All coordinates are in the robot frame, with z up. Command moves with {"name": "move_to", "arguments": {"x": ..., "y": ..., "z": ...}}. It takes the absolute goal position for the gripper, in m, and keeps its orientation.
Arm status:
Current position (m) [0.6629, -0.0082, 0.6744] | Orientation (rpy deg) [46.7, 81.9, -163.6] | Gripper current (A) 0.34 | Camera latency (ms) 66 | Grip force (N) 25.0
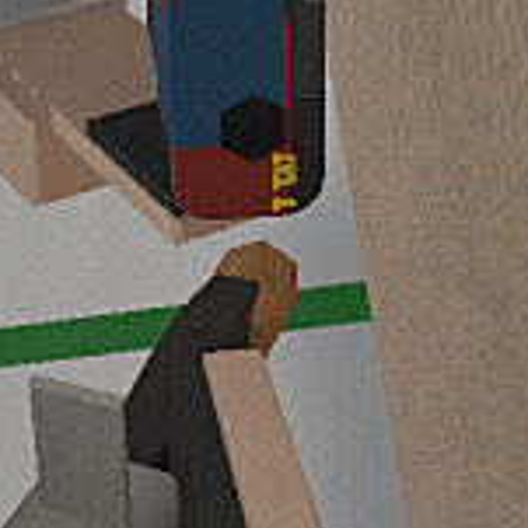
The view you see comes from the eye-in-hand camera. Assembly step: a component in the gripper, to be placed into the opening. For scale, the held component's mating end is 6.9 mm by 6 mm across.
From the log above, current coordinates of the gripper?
[0.6629, -0.0082, 0.6744]
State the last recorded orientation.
[46.7, 81.9, -163.6]
